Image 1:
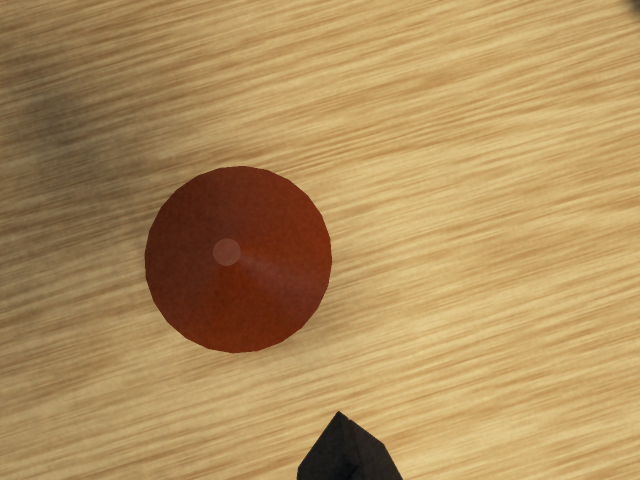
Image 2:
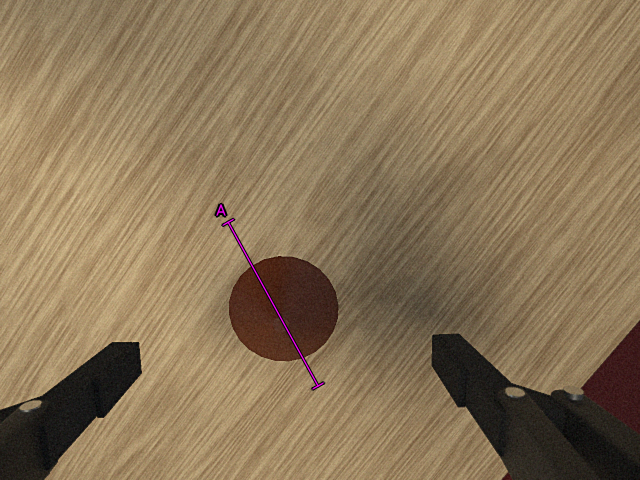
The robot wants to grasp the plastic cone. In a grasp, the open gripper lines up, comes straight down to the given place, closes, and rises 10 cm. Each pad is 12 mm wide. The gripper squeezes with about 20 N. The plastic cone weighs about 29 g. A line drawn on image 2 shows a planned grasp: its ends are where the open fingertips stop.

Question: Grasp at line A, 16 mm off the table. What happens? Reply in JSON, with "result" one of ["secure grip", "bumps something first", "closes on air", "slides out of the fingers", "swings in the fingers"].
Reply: {"result": "slides out of the fingers"}
